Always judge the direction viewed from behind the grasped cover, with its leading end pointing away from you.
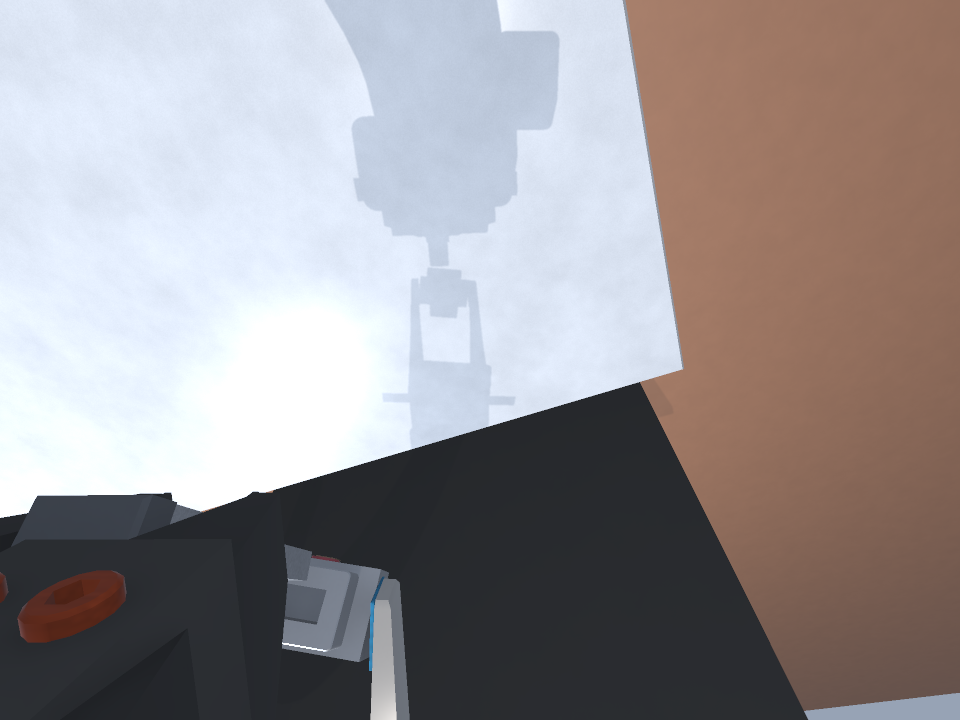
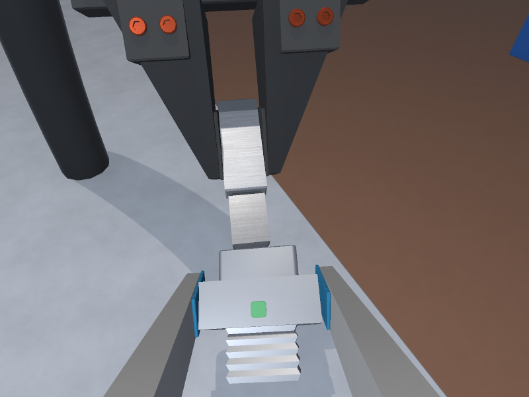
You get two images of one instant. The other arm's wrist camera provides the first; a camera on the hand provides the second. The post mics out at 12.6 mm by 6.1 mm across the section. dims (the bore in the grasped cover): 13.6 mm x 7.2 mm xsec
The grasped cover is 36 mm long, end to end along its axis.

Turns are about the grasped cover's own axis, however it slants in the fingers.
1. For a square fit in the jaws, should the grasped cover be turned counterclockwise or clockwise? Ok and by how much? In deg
6° clockwise

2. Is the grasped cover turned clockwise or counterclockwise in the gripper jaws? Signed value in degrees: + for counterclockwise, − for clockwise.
+6
